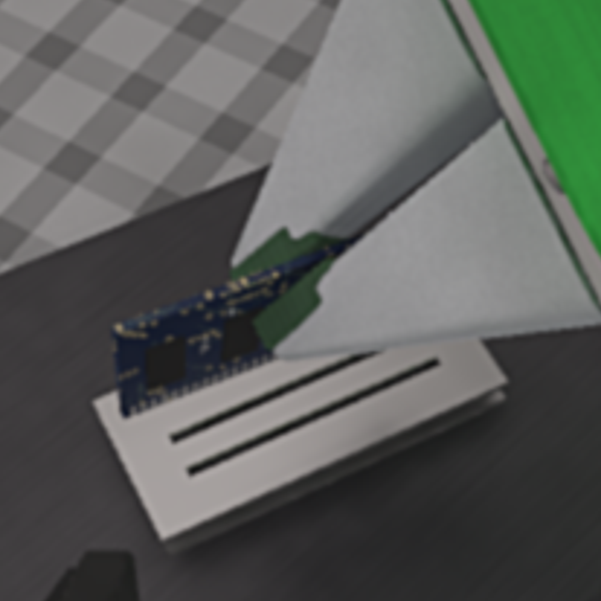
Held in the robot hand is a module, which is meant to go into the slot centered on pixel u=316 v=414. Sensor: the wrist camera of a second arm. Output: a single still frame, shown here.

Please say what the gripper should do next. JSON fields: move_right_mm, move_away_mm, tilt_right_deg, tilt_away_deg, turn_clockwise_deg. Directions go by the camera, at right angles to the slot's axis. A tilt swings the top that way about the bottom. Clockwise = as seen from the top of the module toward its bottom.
{"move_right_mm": 8.2, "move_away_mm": 2.5, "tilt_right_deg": -10, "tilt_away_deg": 11, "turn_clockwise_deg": 1}
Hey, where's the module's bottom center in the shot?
(265, 360)
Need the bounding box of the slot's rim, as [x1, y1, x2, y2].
[188, 357, 439, 475]
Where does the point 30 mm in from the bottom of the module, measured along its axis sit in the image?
(282, 274)
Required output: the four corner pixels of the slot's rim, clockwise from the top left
(188, 467), (434, 357), (439, 364), (192, 475)
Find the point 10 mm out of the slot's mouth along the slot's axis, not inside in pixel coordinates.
(312, 387)
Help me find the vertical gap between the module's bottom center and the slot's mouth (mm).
24.2 mm
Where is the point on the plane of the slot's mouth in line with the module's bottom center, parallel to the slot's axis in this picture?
(278, 430)
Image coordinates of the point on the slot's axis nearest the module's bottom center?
(307, 343)
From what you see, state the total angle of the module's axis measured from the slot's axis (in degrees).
15°
